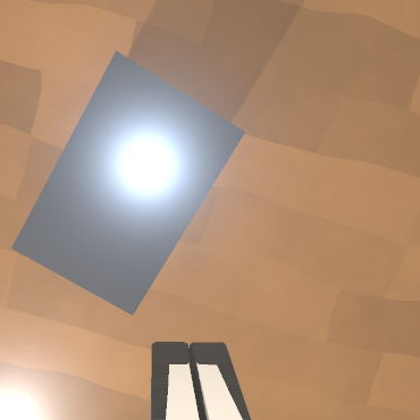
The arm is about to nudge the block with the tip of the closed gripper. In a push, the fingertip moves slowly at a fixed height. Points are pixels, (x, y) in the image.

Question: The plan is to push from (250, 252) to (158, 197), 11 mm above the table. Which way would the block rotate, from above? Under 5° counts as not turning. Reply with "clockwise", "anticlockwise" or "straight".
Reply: straight
